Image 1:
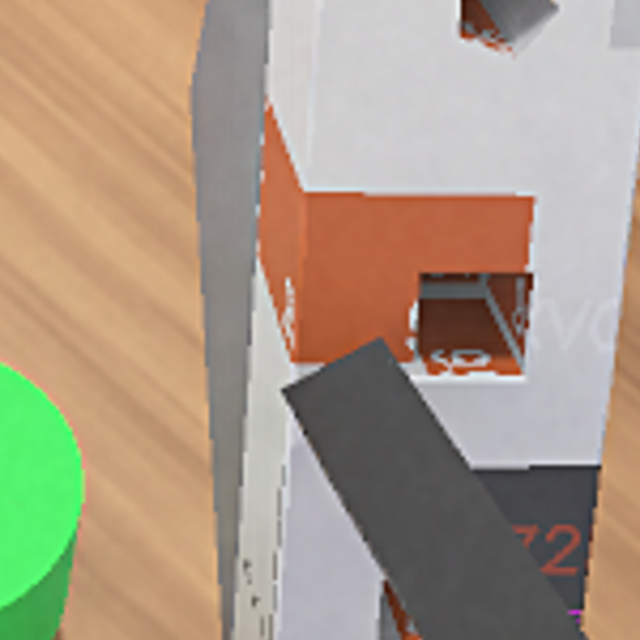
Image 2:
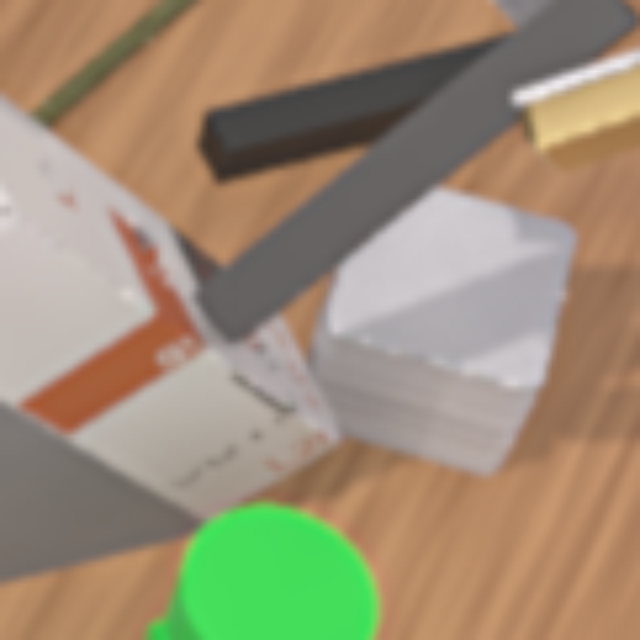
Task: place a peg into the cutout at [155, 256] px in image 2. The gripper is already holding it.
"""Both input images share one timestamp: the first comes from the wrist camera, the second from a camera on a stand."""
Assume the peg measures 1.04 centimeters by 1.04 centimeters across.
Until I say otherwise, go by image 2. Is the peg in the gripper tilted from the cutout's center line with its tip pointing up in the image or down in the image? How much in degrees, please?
6.2 degrees down
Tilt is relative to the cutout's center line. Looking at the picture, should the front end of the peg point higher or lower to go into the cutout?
higher
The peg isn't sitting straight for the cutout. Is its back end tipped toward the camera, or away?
Away
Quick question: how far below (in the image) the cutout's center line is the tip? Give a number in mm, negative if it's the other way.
13
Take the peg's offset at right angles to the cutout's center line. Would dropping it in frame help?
No
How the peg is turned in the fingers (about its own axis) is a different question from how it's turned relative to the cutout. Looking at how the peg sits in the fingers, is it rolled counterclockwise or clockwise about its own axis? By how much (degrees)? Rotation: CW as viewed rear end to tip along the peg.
22.2 degrees counterclockwise
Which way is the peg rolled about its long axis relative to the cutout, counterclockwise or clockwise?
counterclockwise
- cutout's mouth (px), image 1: (473, 326)
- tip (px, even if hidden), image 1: (350, 402)
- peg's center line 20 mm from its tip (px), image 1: (415, 505)
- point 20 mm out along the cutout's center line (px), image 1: (518, 422)
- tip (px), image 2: (215, 319)
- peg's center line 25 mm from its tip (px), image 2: (343, 216)
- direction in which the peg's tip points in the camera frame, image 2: [-0.72, 0.61, 0.34]
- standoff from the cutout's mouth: 2 mm
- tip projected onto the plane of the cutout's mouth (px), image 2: (202, 328)
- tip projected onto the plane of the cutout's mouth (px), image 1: (346, 390)
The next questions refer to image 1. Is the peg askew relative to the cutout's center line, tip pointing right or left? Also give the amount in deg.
6.7 degrees left
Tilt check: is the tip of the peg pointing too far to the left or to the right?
left
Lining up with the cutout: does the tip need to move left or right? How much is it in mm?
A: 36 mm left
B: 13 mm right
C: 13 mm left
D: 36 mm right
B
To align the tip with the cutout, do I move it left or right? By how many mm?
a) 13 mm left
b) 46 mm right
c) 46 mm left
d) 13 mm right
d
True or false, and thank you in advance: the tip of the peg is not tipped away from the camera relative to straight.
True
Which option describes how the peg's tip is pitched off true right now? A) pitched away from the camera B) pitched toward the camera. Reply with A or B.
B
